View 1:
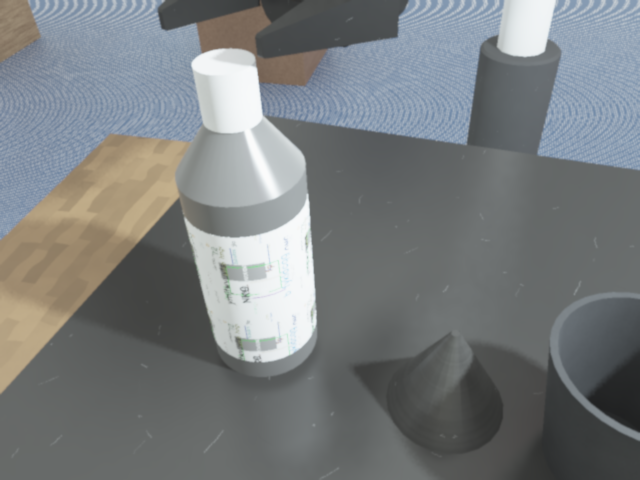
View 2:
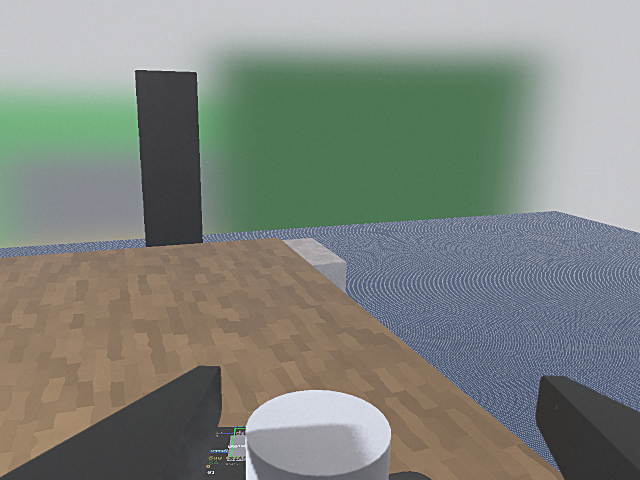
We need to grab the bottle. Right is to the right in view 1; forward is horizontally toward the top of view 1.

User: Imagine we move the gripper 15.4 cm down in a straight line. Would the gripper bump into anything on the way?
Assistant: Yes.
